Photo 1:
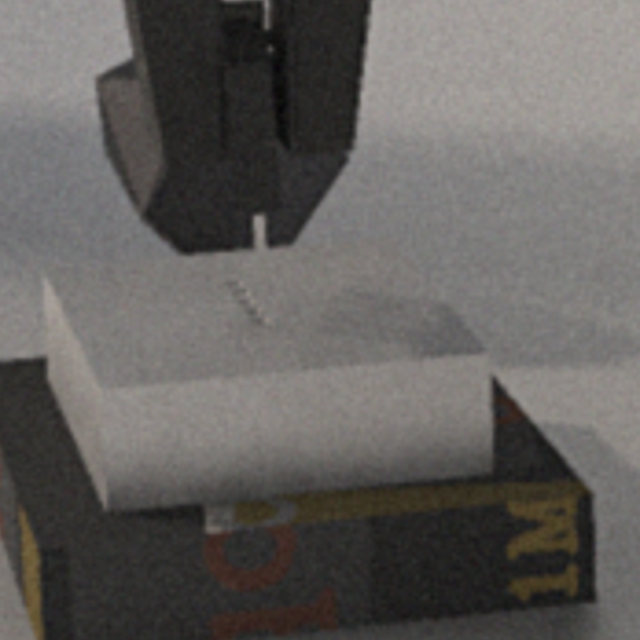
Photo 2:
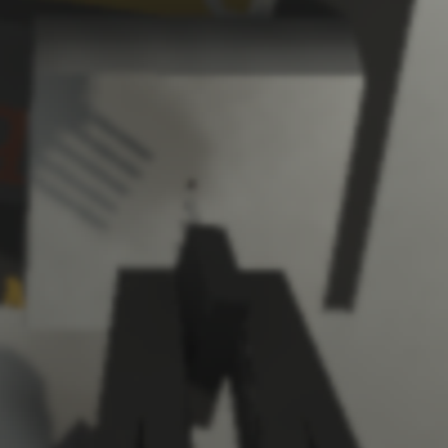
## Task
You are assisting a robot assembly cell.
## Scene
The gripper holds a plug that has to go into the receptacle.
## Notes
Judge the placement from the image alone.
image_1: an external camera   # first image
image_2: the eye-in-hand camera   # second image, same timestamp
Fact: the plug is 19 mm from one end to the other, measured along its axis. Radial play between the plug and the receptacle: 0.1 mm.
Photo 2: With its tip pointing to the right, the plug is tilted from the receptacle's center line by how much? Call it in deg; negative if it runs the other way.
-5

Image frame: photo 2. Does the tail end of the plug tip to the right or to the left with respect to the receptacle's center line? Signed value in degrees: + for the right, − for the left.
5

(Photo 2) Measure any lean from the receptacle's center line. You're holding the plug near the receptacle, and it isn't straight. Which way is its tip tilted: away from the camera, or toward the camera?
away

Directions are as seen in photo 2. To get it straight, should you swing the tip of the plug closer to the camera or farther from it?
closer

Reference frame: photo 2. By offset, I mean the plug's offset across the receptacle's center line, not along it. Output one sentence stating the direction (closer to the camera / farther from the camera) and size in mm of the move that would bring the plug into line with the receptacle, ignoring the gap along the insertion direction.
Move it 1.0 mm farther from the camera.

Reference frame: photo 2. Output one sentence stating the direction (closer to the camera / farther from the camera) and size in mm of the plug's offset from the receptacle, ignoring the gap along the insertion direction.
The plug is 1.0 mm closer to the camera.

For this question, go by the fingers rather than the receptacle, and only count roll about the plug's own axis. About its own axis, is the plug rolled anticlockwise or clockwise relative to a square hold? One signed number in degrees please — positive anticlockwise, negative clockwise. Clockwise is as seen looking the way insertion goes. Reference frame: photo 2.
-10

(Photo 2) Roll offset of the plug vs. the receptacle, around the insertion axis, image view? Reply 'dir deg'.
cw 10
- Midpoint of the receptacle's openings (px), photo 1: (246, 301)
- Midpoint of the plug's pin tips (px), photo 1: (262, 257)
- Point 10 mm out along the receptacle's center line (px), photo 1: (241, 179)
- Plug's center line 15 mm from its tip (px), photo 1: (248, 82)
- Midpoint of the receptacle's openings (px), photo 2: (185, 226)
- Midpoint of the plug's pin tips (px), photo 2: (176, 245)
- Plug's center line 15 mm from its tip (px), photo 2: (202, 337)
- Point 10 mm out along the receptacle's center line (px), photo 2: (194, 297)
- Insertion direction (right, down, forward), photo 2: [0.03, -0.66, 0.75]
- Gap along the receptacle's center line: 3.7 mm
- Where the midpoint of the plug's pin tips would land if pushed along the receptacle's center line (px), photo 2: (173, 219)
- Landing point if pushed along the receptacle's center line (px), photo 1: (263, 303)

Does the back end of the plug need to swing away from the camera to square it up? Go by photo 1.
Yes

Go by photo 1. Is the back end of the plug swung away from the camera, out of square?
No
